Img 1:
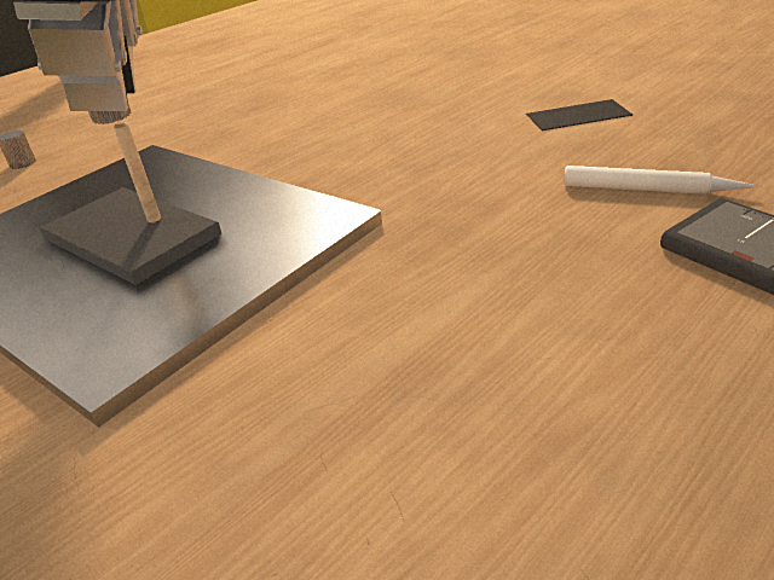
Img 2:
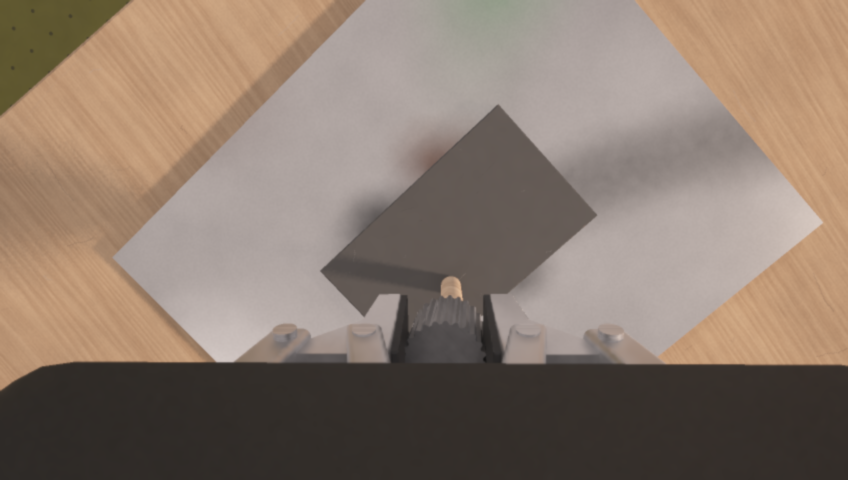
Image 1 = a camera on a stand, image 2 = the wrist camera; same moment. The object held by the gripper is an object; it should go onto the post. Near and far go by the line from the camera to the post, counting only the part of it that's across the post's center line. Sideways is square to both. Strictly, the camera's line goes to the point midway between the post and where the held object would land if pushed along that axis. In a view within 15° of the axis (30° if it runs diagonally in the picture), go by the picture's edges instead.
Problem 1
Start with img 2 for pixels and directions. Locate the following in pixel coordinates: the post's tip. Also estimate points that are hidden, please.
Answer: (453,332)
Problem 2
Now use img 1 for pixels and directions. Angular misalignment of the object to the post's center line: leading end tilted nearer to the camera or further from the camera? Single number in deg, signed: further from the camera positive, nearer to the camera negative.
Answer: 2.9
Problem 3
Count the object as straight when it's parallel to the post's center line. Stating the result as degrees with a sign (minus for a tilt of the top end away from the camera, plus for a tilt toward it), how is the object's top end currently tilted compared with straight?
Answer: +2.9°
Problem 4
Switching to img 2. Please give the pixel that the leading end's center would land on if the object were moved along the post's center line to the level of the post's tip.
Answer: (448,324)
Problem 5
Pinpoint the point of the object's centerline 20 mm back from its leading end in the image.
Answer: (444,358)
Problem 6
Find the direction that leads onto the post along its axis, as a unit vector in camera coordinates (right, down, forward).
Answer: [0.04, -0.14, 0.99]
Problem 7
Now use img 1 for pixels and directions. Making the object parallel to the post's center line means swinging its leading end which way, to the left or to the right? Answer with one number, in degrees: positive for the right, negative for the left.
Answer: -0.9
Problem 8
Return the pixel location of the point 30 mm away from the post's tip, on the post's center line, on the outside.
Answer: (96,58)
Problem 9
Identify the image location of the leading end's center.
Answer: (111,116)
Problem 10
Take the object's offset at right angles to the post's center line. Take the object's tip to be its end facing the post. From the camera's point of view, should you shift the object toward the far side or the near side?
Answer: The far side
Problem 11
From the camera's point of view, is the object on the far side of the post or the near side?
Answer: The near side
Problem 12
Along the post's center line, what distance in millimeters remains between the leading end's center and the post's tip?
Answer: 4 mm
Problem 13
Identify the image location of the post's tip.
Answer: (119,122)
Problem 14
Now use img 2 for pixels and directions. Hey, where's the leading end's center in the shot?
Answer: (448,329)
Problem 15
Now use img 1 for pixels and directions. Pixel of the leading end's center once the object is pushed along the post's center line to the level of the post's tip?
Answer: (114,124)
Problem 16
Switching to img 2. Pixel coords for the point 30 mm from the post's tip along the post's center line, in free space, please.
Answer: (455,379)
